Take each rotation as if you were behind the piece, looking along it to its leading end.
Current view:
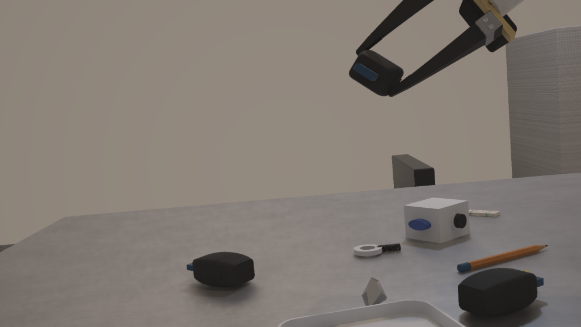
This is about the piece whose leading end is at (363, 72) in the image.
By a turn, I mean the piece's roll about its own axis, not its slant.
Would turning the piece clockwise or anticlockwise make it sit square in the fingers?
Anticlockwise
